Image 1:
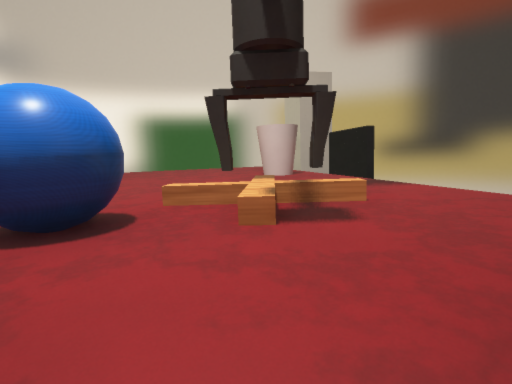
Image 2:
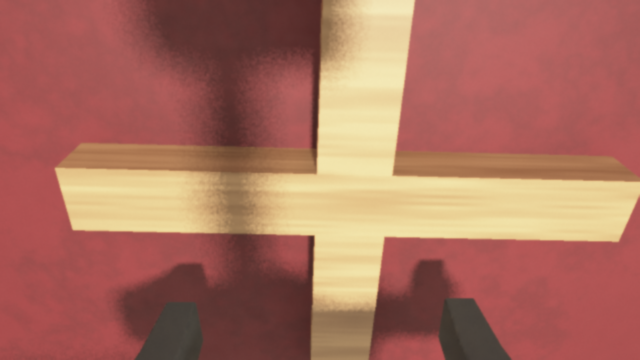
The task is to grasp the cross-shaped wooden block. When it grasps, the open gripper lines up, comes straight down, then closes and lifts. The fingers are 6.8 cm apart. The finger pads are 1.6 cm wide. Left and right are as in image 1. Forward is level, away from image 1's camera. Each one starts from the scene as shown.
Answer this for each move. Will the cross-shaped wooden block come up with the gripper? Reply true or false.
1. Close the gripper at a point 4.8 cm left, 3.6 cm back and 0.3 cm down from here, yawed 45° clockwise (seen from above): false
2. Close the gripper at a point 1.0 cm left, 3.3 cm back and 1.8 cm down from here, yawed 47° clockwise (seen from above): true
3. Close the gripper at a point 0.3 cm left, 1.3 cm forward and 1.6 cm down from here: true
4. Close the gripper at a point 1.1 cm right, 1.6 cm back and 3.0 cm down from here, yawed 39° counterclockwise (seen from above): false
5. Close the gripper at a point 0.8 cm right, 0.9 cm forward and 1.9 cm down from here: true
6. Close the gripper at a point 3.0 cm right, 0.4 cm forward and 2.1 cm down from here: false
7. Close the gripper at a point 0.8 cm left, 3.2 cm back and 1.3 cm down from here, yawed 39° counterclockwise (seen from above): true
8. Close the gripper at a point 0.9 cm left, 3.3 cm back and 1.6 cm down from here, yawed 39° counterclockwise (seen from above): true
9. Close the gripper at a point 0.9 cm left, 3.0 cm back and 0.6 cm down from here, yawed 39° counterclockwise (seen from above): false
